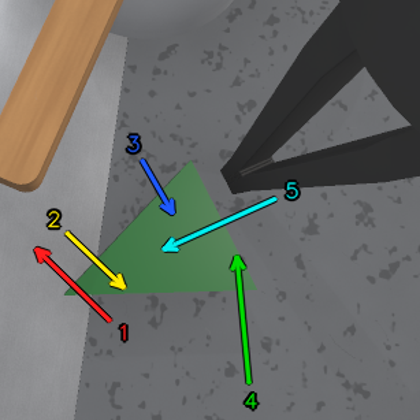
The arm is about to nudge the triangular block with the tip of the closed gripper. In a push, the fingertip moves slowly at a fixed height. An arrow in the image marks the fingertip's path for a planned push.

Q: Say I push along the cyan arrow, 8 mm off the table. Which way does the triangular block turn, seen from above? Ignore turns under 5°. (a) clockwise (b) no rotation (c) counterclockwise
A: b
